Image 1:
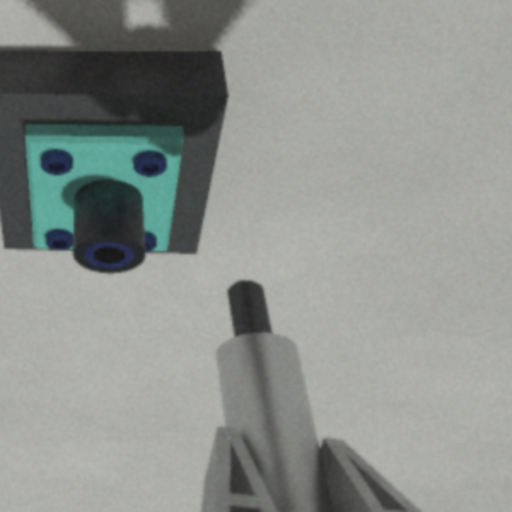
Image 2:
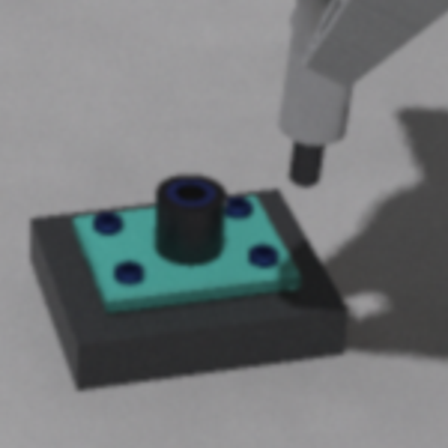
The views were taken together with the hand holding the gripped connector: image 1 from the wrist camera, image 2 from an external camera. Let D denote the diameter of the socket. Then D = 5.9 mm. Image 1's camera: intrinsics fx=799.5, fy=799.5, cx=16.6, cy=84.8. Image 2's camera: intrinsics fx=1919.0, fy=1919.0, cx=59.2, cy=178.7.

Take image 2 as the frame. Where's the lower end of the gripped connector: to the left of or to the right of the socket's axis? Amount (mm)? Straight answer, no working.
Right, 19.8 mm

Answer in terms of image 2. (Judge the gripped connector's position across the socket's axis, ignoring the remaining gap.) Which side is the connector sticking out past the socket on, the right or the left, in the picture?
right
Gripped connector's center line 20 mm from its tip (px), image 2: (319, 81)
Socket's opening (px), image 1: (109, 255)
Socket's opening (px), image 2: (191, 193)
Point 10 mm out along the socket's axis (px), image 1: (109, 306)
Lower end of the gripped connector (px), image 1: (244, 286)

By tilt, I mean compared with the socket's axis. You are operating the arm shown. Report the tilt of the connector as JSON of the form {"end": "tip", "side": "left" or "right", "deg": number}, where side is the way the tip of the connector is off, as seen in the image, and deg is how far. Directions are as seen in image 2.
{"end": "tip", "side": "left", "deg": 3}

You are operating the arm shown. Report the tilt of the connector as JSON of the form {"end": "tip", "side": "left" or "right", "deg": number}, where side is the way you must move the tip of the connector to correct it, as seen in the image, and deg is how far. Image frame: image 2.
{"end": "tip", "side": "right", "deg": 3}
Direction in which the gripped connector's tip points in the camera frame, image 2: [-0.06, 0.84, 0.54]
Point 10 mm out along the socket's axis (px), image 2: (193, 146)
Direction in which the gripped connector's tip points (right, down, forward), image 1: [0.05, -0.69, 0.72]
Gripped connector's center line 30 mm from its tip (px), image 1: (281, 492)
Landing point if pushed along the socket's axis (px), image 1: (234, 213)
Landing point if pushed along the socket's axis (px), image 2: (298, 244)

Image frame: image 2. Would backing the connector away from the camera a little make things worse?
No
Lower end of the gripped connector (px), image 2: (303, 181)

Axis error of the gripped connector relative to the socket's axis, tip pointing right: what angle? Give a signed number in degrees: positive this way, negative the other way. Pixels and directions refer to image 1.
-1
